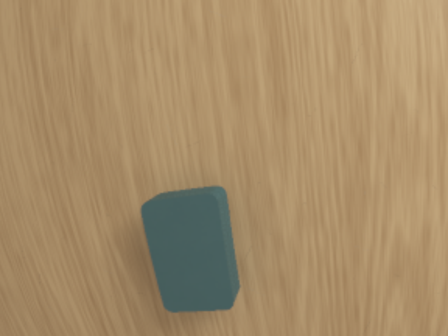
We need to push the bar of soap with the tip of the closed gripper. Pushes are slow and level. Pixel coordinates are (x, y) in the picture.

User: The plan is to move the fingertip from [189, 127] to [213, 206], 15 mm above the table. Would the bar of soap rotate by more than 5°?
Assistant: Yes
